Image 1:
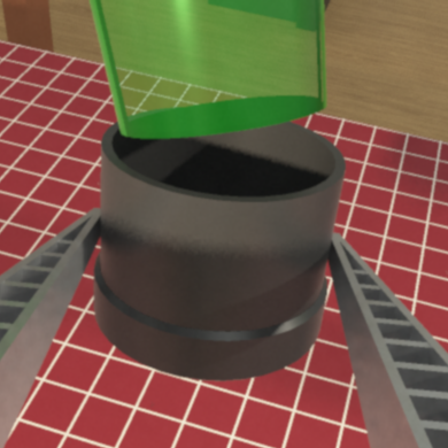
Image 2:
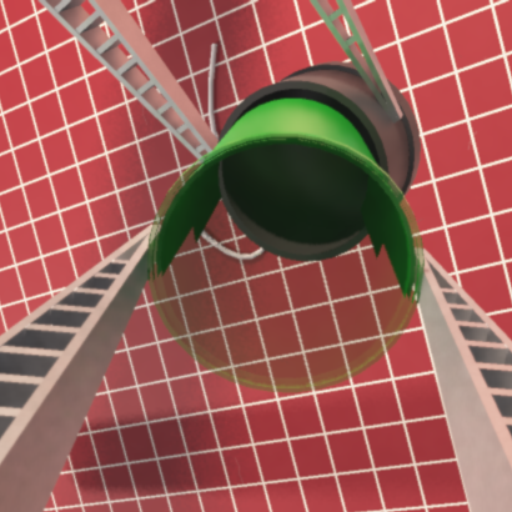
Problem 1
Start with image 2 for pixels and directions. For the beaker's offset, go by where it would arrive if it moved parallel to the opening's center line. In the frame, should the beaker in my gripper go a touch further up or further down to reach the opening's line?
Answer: down
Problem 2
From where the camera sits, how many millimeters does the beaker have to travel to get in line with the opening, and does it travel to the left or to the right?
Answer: 0.7 mm, to the left
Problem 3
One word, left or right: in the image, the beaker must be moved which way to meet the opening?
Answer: left
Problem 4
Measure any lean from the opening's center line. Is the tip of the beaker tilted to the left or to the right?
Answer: The tip is tilted to the left.
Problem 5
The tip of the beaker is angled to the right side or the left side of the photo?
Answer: It is angled to the left side.
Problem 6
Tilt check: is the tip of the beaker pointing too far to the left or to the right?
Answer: left
